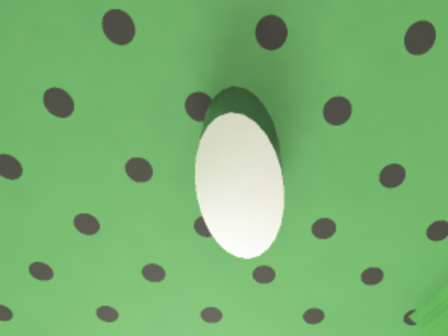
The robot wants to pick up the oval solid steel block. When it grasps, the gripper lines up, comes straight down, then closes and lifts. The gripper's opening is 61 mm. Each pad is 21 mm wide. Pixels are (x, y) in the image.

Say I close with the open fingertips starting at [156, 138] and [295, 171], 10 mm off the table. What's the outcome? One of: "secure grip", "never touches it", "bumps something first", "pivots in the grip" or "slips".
secure grip
